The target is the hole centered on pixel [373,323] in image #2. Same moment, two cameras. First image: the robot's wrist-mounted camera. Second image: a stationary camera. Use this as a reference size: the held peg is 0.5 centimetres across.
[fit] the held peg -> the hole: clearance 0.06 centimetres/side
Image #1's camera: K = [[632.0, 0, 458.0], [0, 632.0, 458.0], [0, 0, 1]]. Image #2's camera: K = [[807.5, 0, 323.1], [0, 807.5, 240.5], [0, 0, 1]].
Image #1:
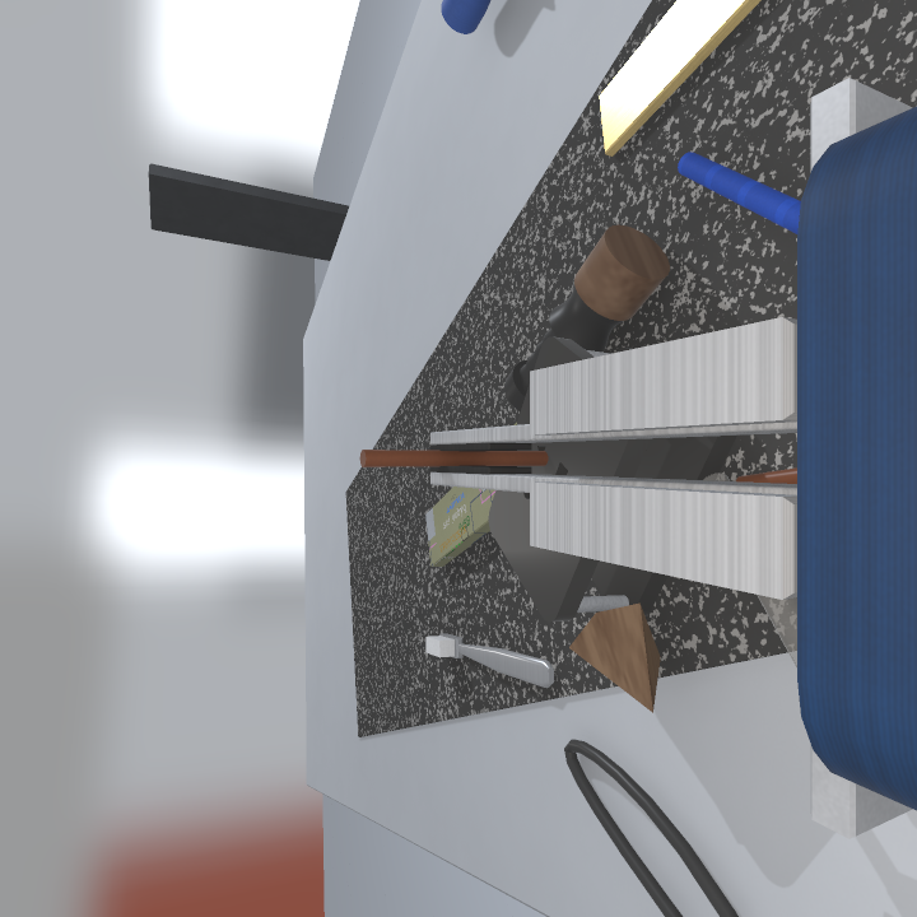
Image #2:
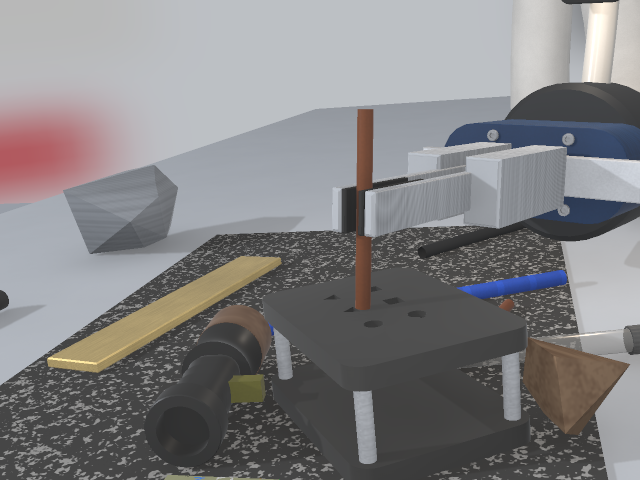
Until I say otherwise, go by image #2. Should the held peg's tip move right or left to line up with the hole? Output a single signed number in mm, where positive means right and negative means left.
2.9

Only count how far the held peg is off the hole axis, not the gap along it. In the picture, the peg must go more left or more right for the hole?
More right

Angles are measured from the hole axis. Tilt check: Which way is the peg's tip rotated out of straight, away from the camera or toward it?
The tip is rotated 2° toward the camera.

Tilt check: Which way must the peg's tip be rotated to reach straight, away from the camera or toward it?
The tip must be rotated 2° away from the camera.

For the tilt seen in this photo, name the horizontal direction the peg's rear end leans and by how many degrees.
Right, 5°

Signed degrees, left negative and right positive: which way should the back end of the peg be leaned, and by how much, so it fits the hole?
-5°

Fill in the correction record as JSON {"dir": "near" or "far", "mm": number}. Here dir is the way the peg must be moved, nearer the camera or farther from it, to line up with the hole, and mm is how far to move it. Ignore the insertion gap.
{"dir": "near", "mm": 14.8}
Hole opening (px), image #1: x=527, y=490
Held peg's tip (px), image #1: x=543, y=458
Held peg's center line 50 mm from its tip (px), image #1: x=404, y=458
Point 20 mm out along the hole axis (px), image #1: x=475, y=488
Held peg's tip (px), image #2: x=362, y=307
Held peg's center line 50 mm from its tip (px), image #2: x=364, y=151
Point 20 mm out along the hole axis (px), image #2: x=368, y=260
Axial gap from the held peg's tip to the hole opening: 0.4 mm
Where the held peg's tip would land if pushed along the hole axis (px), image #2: x=363, y=308
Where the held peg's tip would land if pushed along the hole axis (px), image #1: x=544, y=458

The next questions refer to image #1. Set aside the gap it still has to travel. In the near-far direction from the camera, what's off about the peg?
It's too near the camera.

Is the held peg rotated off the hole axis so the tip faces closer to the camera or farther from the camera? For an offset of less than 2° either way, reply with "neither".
Farther

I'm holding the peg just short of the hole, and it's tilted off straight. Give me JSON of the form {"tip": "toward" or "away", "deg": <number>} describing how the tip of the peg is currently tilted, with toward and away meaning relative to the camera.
{"tip": "away", "deg": 5}
